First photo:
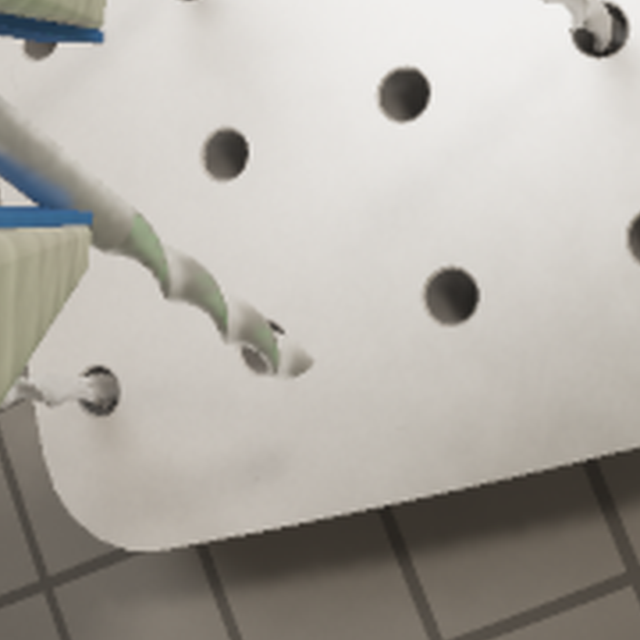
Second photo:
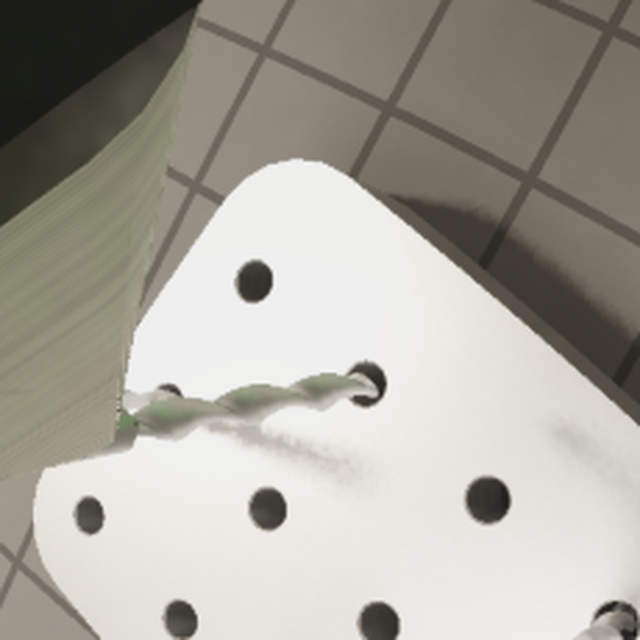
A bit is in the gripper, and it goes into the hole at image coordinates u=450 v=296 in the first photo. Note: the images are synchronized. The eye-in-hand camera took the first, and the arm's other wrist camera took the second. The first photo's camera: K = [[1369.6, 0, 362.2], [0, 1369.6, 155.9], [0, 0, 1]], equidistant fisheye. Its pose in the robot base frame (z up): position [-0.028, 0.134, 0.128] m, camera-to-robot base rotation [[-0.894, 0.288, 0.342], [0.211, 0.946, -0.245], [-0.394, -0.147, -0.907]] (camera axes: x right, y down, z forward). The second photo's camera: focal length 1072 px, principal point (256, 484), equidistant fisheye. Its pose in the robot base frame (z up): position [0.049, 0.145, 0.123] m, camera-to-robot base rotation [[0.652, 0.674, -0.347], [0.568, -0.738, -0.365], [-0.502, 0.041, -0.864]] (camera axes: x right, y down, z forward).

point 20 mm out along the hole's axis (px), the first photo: (357, 282)
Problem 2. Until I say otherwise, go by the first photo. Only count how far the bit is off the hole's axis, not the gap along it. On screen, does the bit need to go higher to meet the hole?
Yes
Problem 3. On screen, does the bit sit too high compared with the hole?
No
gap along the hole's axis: 18.6 mm
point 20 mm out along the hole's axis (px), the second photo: (275, 375)
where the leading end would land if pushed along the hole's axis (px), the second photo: (437, 392)
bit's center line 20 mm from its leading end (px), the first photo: (168, 270)
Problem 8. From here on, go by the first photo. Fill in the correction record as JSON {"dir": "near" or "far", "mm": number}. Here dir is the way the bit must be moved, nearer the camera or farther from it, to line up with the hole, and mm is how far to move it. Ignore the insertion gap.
{"dir": "near", "mm": 5.1}
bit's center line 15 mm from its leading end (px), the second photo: (245, 406)
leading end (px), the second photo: (364, 385)
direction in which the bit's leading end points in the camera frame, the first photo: [0.35, 0.43, 0.83]
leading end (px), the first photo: (294, 368)
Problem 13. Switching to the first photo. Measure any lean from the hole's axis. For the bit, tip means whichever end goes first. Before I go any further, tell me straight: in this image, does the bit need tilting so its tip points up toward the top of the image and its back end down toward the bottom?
Yes
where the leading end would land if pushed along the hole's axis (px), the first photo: (388, 369)
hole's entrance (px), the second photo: (365, 384)
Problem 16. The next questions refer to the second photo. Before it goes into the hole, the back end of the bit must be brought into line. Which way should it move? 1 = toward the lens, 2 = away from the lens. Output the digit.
1
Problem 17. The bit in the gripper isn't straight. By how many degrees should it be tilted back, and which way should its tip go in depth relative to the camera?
14°, tip away from the camera
